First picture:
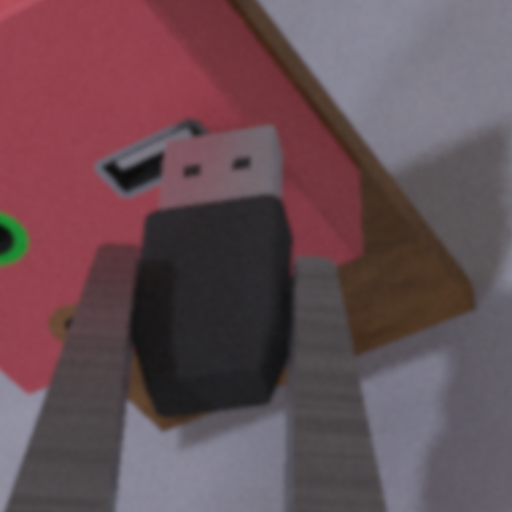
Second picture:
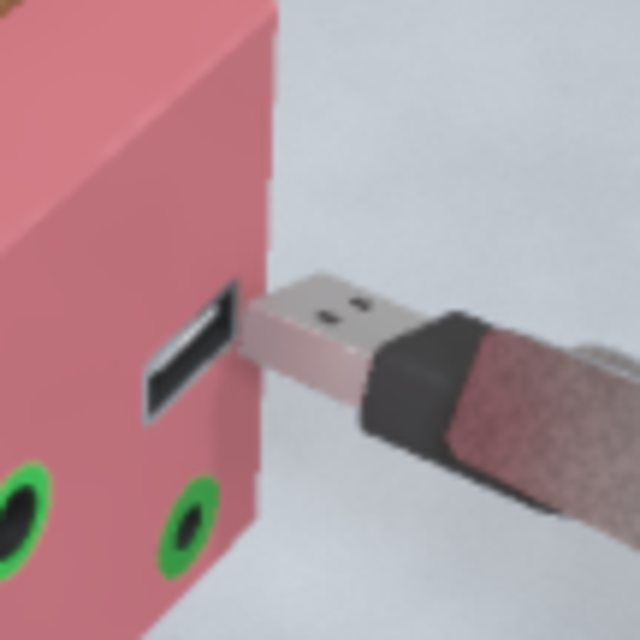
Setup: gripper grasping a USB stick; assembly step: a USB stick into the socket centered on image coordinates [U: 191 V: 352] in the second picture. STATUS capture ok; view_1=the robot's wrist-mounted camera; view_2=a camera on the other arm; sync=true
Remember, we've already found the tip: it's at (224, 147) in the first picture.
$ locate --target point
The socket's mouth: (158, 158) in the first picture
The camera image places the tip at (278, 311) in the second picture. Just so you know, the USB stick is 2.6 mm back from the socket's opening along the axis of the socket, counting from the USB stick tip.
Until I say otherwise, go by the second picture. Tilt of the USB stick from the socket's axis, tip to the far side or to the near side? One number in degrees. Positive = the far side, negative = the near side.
1

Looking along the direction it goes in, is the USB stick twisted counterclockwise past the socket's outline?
No.

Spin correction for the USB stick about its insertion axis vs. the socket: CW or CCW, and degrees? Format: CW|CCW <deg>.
CCW 19

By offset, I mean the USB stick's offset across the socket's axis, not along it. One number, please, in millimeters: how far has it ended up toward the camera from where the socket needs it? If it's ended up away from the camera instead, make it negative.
-6.6 mm

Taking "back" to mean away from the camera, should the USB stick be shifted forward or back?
forward

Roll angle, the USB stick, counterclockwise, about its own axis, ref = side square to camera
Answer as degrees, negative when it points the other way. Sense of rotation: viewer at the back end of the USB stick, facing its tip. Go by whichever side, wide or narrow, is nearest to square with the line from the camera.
23

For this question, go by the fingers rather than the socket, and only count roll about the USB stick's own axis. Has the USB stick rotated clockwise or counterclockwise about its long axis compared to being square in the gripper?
counterclockwise

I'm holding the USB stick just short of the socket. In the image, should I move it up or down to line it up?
down

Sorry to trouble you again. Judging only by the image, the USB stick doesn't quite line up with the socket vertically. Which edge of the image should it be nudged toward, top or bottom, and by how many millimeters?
Bottom, 5.5 mm

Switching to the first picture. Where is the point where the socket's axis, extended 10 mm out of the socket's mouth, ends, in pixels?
(152, 221)

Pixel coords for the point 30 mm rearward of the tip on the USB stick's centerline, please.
(210, 357)

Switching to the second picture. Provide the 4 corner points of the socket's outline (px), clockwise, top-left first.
(147, 368), (234, 285), (233, 335), (147, 419)

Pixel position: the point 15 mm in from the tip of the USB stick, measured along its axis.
(438, 382)

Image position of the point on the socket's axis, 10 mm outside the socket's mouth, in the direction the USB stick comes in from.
(298, 400)

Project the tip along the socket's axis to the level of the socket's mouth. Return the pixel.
(250, 299)

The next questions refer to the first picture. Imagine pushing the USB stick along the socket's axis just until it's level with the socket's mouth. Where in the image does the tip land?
(225, 131)

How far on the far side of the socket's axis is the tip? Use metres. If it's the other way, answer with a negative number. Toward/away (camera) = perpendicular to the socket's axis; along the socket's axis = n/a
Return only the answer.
-0.0048

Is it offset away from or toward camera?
Toward

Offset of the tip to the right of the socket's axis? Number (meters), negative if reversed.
0.0071
